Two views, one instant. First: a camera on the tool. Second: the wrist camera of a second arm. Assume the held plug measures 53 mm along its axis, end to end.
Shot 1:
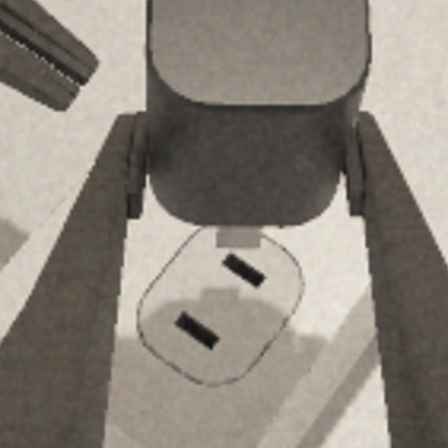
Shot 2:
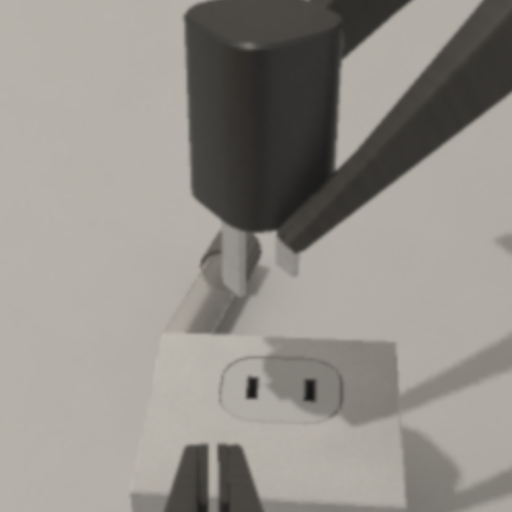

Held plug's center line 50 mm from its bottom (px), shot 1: [257, 31]
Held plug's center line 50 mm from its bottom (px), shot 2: [262, 32]

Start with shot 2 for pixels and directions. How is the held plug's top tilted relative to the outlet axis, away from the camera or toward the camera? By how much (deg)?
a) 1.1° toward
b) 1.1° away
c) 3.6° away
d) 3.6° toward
c

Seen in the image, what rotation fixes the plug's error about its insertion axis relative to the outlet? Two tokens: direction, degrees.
clockwise 36.3

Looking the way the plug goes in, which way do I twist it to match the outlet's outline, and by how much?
Clockwise, 36.3°
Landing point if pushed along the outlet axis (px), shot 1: [238, 278]

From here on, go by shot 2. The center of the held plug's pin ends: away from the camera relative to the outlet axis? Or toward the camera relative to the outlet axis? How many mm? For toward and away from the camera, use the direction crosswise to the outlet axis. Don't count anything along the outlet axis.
0 mm
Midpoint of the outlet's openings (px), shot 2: [281, 388]
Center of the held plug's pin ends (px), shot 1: [237, 203]
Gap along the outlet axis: 29 mm
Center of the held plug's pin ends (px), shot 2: [261, 280]
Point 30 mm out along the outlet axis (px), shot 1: [216, 224]
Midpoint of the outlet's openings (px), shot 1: [220, 300]
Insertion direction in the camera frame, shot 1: [0.00, 0.52, 0.86]
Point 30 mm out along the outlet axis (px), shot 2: [284, 278]

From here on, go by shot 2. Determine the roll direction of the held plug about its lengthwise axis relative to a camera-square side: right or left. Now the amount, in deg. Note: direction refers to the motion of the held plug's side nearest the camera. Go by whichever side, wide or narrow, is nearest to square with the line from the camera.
Right, 33.3°
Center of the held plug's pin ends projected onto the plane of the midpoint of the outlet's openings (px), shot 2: [259, 387]
